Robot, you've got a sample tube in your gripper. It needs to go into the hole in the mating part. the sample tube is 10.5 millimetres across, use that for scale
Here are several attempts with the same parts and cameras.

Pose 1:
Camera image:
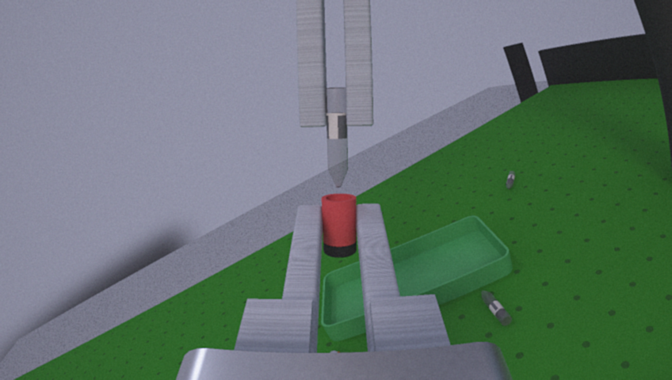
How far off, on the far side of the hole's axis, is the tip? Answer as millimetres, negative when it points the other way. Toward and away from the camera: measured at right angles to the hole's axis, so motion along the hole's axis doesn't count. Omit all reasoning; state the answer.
0.0
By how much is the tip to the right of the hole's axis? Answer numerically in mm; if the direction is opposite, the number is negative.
0.0
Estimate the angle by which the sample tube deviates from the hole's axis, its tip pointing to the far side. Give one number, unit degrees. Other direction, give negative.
0
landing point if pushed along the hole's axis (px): x=338, y=197
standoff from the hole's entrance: 5.8 mm

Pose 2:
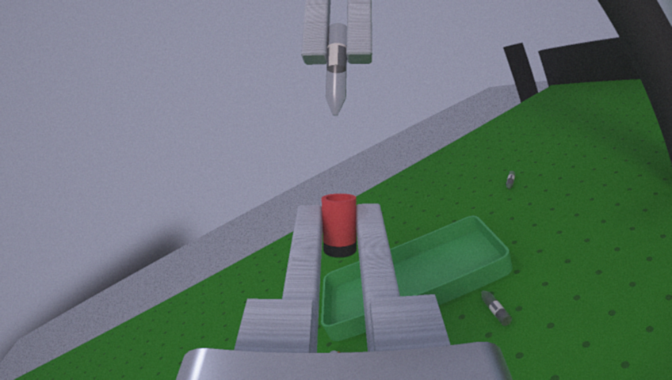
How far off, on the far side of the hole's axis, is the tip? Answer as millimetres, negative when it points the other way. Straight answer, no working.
-2.4
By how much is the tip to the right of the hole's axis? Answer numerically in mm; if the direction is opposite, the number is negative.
-0.7
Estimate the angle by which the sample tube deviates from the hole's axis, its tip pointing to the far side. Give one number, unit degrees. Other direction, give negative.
-19
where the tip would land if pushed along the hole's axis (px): x=337, y=198
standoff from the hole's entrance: 43.5 mm

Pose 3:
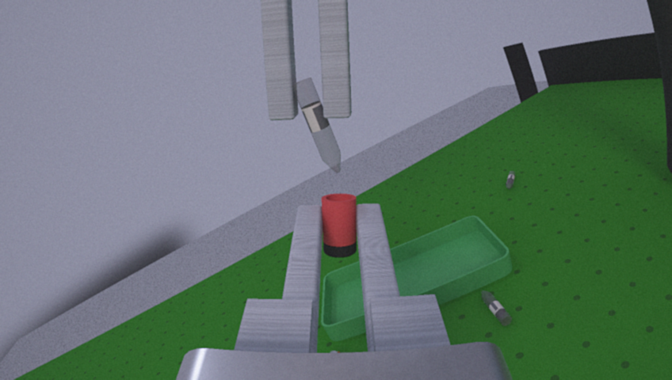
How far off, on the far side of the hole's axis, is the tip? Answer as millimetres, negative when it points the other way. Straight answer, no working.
3.6
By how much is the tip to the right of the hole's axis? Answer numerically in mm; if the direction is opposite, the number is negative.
-0.1
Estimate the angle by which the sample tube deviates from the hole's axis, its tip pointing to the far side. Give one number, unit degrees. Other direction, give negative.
11
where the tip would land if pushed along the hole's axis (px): x=338, y=195
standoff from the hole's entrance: 13.2 mm

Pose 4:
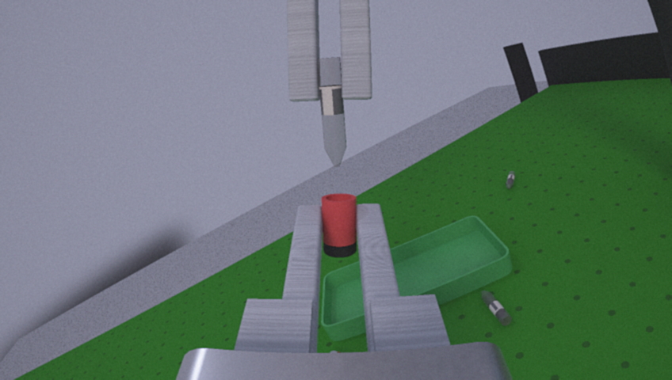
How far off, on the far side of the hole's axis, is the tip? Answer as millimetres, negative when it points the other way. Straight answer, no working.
-13.6
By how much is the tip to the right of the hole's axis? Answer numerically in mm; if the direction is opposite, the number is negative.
-0.5
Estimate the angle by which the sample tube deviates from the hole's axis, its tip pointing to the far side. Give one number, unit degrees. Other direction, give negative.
7
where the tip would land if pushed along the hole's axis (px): x=337, y=204
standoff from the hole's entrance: 19.1 mm

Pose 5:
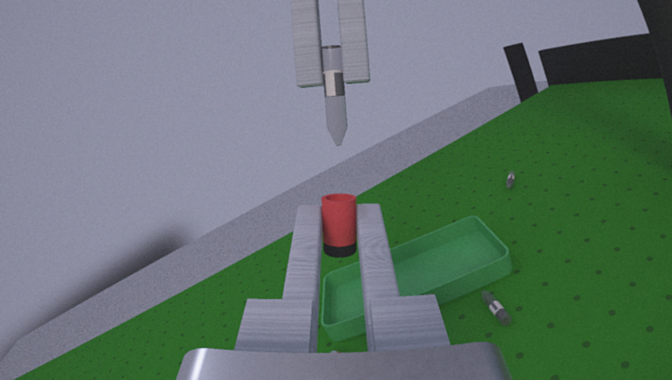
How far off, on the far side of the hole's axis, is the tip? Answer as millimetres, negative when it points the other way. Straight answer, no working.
1.4
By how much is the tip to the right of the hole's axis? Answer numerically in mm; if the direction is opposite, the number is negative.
0.7
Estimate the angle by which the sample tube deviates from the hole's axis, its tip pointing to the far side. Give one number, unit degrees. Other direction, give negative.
0
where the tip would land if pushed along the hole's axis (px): x=339, y=196
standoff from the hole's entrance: 27.5 mm

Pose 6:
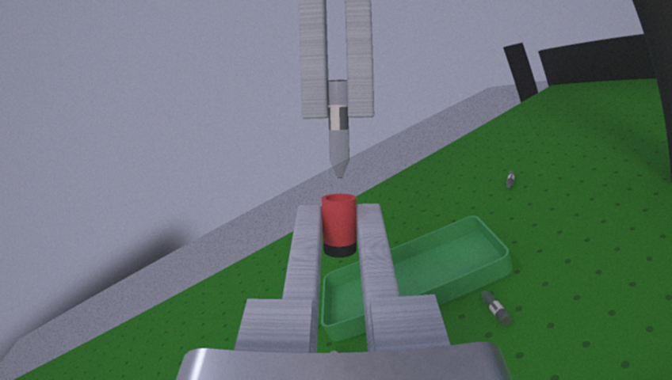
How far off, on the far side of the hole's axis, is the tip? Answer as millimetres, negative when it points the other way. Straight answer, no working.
4.0
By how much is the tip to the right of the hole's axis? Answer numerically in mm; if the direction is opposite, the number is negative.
1.0
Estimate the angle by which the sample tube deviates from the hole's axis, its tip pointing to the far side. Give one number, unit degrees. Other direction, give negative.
-1
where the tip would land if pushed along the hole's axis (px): x=340, y=195
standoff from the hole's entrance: 9.9 mm

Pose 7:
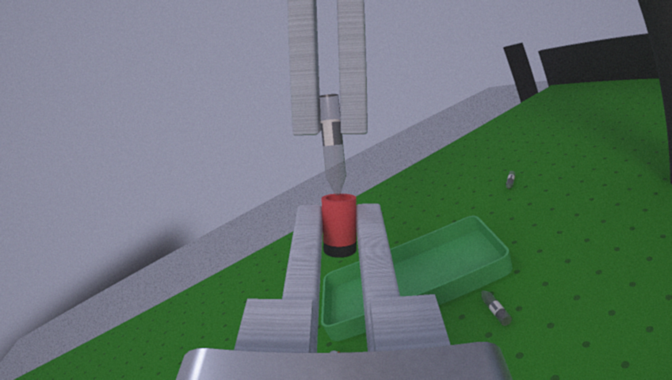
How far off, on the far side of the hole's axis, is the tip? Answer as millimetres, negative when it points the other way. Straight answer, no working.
-3.5
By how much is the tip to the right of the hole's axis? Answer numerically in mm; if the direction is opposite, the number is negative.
-0.5
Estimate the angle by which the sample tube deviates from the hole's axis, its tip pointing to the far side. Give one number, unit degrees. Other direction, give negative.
-6
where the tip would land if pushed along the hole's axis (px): x=337, y=199
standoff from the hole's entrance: 2.4 mm

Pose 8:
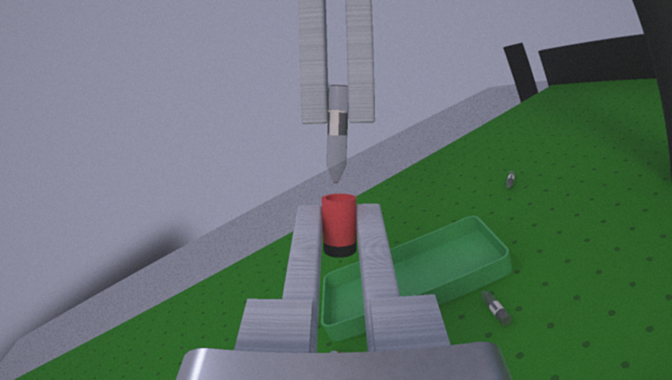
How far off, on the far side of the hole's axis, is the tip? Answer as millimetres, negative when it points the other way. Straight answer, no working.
3.4
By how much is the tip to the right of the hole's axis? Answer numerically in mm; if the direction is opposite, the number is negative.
-1.4
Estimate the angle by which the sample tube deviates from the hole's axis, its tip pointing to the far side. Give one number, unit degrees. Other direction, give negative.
0
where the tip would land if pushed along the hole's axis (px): x=336, y=196
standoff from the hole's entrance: 7.3 mm
